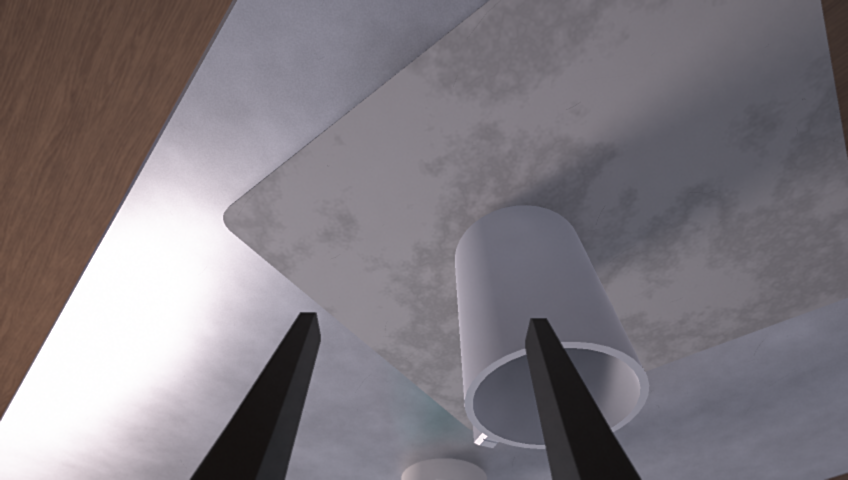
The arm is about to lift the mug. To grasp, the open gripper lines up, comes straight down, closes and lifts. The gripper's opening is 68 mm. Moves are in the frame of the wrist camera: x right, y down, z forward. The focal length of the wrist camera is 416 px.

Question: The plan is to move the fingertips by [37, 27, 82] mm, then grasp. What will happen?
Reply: It's held firmly, and lifts cleanly.

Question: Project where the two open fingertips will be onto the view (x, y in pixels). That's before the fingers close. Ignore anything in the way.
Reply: [428, 343] and [558, 347]
